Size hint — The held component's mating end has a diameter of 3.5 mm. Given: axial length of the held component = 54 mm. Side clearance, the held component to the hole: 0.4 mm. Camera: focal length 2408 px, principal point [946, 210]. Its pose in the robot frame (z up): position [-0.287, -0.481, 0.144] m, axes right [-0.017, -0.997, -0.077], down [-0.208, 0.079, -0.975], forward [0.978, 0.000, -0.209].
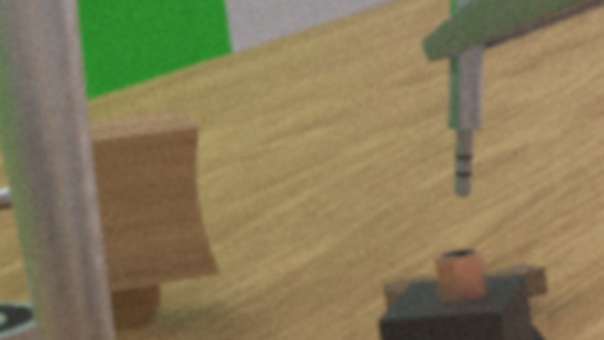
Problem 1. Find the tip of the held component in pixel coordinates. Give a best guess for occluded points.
[462, 195]

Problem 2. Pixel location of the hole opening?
[458, 253]

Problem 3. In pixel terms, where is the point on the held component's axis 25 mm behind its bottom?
[465, 75]

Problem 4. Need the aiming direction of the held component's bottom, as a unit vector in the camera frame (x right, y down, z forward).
[-0.06, 0.98, 0.18]

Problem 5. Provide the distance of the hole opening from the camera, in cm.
50.7 cm

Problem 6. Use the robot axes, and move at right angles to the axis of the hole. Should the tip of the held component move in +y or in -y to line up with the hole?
+y

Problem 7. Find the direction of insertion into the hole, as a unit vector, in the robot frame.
[0.00, 0.00, -1.00]

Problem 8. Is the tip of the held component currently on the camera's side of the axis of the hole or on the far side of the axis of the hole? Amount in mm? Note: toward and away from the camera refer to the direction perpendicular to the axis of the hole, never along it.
Hard to tell from this view: probably between 3.0 mm to the camera's side and 8.0 mm to the far side. I'd look again from closer, or from another side.

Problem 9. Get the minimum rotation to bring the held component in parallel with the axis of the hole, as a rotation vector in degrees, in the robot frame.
[-8, -2, 0]

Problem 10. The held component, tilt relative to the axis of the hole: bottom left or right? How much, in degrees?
Left, 8°

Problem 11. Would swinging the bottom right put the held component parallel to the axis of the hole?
Yes
